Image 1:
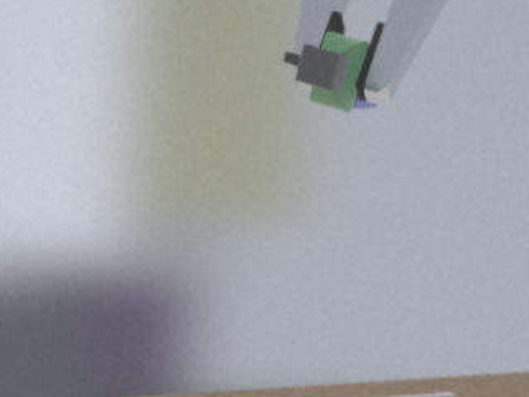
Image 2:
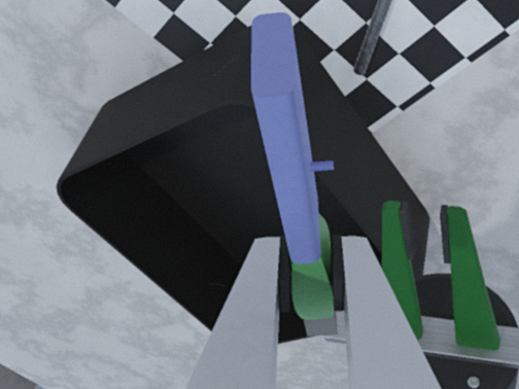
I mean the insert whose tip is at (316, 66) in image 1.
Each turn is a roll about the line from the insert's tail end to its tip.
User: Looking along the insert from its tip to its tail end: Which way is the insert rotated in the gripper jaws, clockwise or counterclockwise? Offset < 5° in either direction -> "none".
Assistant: none
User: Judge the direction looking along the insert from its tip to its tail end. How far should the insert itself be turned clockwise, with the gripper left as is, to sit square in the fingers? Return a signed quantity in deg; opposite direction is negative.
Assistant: -2
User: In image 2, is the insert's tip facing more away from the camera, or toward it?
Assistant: away
